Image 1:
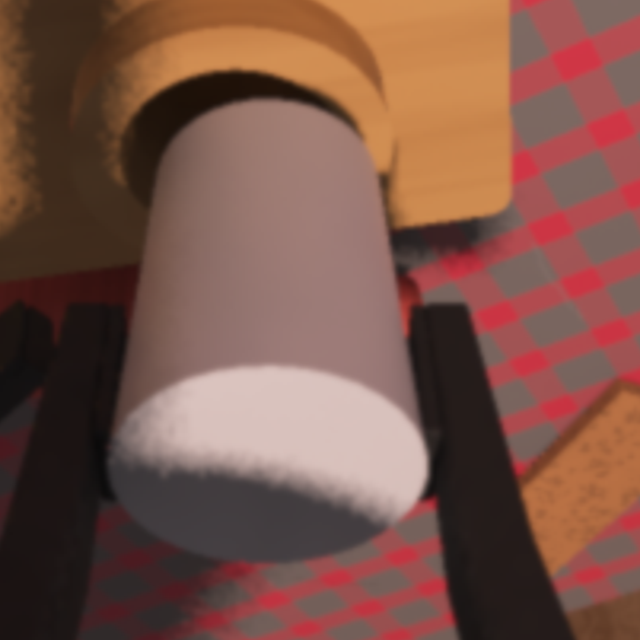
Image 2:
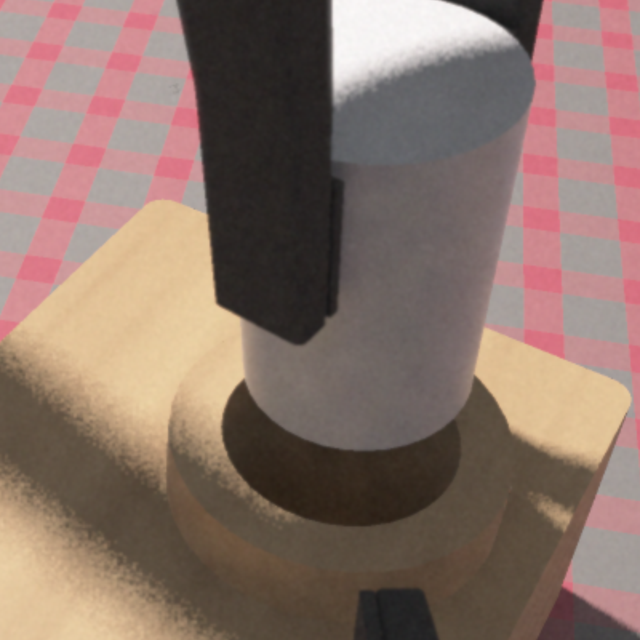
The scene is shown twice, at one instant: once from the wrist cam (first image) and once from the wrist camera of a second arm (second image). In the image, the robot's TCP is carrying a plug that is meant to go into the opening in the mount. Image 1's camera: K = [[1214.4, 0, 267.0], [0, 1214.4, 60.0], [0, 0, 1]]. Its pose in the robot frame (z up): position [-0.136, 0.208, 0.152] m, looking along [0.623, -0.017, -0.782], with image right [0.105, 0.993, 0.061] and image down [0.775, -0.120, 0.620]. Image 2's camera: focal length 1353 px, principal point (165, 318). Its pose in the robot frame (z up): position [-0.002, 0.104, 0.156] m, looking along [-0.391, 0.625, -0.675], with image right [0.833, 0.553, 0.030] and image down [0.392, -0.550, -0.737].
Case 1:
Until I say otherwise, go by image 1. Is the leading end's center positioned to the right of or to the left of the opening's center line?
Right

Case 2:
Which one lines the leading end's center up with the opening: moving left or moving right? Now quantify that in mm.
3.8 mm left

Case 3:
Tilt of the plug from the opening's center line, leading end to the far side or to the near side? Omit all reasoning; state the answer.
Far side

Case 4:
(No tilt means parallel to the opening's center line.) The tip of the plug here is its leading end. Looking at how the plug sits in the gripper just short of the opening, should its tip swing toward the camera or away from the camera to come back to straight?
Its tip should swing 3.1° toward the camera.

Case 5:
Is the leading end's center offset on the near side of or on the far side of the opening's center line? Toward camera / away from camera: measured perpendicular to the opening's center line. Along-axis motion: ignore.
Near side

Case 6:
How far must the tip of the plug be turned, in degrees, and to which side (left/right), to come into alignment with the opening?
3.4 degrees, left

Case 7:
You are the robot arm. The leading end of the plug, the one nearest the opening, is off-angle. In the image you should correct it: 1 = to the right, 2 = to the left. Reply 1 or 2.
2
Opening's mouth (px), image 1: (232, 156)
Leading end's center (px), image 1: (267, 187)
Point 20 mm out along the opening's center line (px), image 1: (239, 288)
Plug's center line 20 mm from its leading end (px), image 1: (267, 323)
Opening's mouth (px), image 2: (340, 432)
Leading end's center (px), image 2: (357, 364)
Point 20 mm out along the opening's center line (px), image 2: (364, 295)
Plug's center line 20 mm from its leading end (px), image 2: (367, 220)
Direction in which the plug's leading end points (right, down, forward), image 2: [0.05, 0.73, 0.69]
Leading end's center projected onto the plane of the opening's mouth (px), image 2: (349, 407)
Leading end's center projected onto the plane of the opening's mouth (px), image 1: (263, 146)
